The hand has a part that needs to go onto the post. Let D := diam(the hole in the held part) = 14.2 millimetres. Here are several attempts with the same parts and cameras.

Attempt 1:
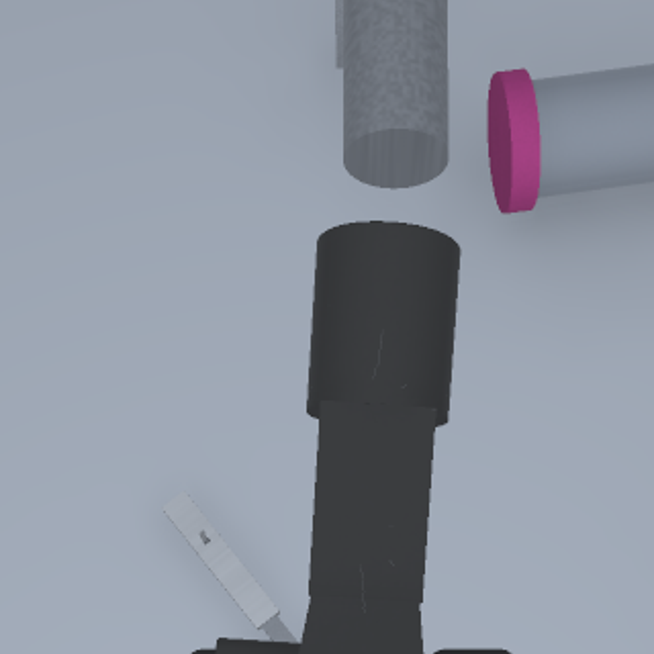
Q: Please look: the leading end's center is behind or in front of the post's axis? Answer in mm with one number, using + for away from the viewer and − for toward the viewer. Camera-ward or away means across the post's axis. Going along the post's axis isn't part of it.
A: -2
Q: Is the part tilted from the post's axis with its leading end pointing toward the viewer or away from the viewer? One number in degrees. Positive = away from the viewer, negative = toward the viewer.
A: -10
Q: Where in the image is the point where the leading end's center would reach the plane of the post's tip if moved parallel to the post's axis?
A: [388, 150]

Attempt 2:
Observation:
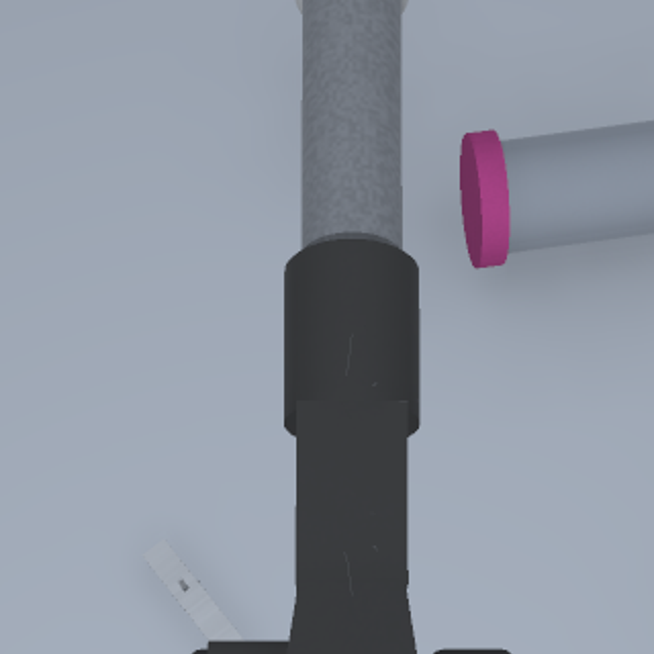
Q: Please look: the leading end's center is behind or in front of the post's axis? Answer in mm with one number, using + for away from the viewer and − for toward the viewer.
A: 0
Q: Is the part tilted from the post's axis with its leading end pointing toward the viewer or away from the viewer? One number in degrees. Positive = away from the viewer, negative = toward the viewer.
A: 0
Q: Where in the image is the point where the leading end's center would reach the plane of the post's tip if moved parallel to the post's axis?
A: [351, 257]

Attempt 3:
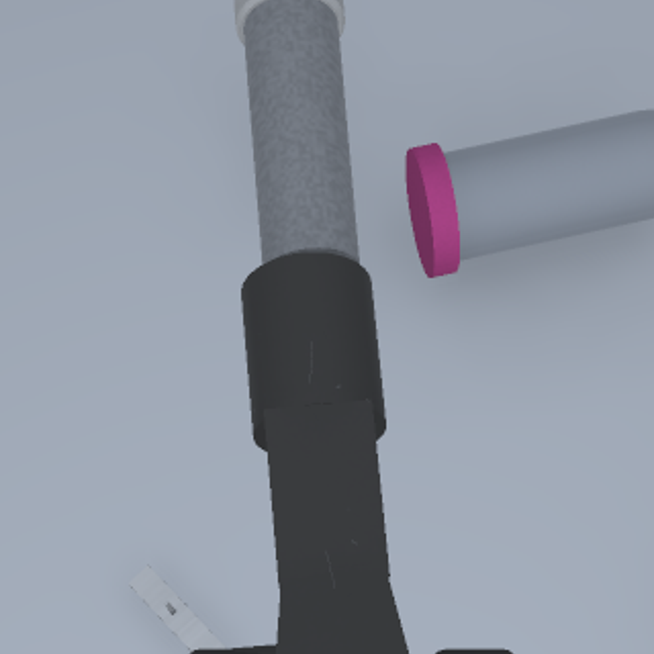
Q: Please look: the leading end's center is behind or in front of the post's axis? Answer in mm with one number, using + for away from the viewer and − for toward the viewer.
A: -1
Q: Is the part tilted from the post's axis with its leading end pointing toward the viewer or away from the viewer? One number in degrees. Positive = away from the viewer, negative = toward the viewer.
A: 3
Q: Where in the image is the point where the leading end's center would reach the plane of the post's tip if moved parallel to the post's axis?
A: [304, 268]

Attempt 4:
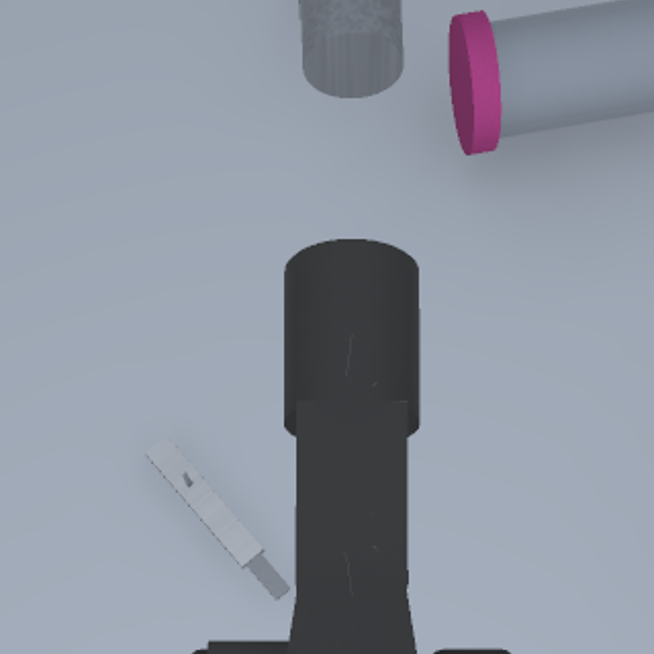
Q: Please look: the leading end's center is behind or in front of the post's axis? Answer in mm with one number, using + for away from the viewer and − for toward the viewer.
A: 2
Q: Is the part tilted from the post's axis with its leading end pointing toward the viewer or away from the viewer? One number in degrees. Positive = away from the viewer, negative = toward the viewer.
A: 0
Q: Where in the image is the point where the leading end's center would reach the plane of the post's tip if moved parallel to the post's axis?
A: [344, 79]

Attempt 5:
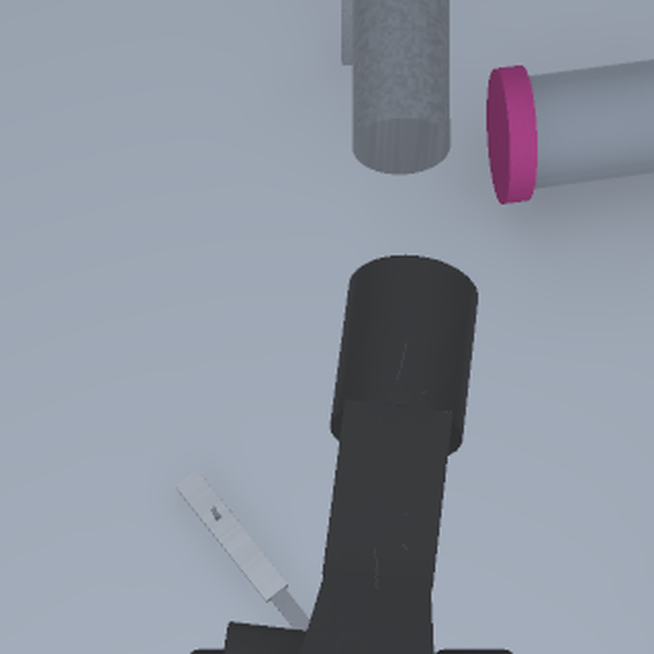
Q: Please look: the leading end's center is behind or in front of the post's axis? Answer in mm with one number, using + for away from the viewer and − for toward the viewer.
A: 2
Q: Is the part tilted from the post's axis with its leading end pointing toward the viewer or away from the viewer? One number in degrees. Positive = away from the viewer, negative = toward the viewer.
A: 5
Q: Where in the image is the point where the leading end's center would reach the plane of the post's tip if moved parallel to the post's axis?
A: [412, 154]

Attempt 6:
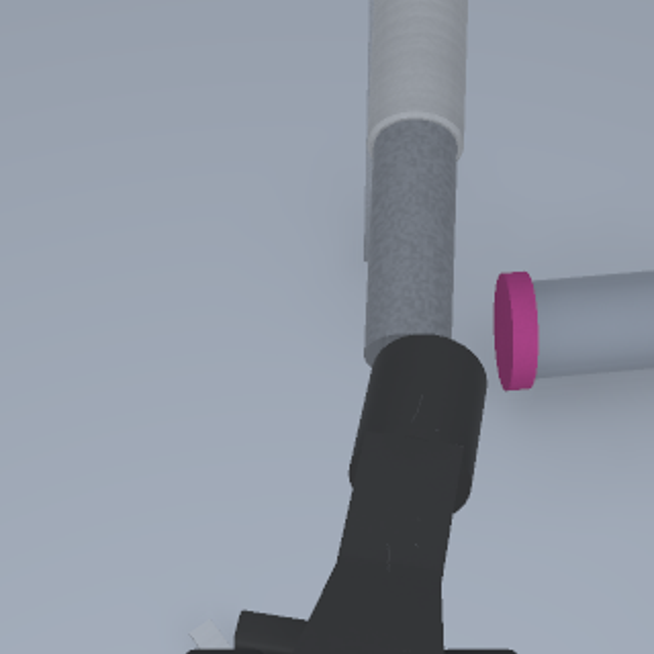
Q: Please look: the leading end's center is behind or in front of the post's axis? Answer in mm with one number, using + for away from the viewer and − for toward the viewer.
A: 0
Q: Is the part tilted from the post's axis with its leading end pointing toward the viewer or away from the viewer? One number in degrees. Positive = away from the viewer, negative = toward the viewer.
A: 19
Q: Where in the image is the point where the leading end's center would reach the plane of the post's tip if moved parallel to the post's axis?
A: [429, 357]

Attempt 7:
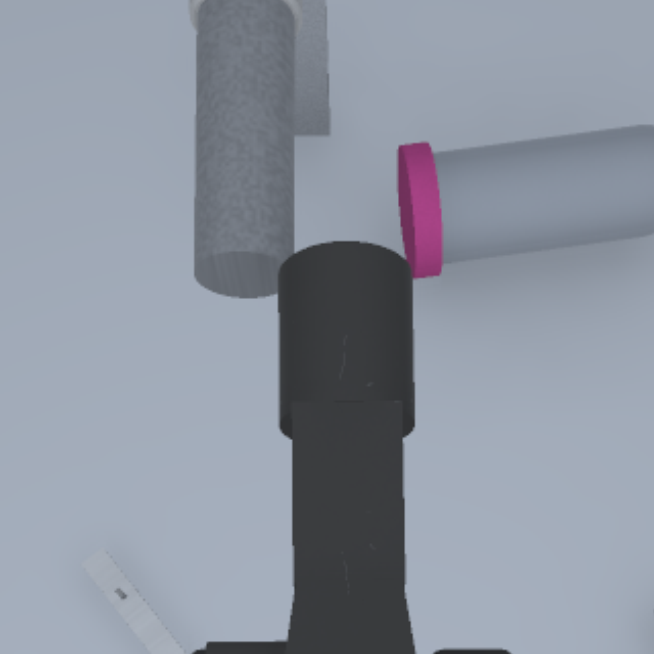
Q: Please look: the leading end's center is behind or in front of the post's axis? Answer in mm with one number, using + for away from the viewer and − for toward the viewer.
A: -2
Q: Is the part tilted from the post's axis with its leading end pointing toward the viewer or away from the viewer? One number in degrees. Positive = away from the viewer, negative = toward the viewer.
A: 1
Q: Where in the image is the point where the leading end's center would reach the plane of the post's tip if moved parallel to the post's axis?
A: [345, 271]

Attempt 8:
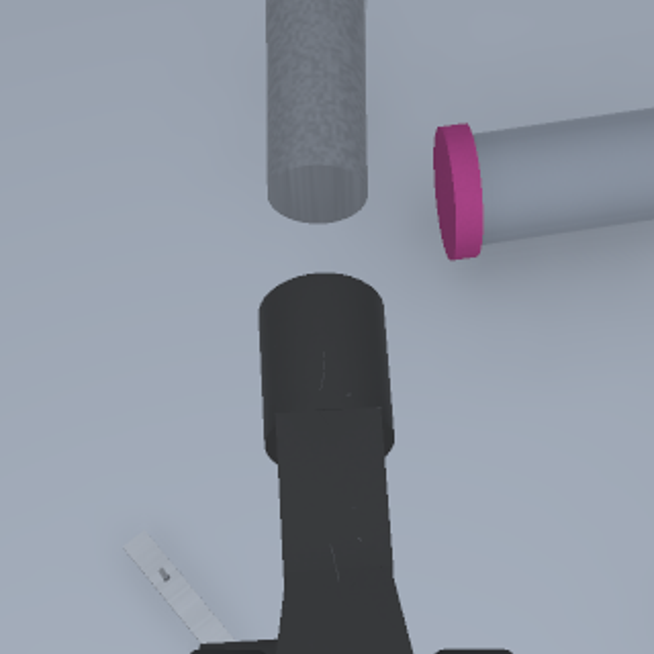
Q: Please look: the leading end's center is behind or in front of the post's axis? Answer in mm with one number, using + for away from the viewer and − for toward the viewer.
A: 12
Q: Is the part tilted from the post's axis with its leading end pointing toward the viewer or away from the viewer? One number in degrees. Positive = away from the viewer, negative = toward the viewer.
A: 8
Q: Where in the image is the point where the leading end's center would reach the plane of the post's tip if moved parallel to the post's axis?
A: [320, 243]
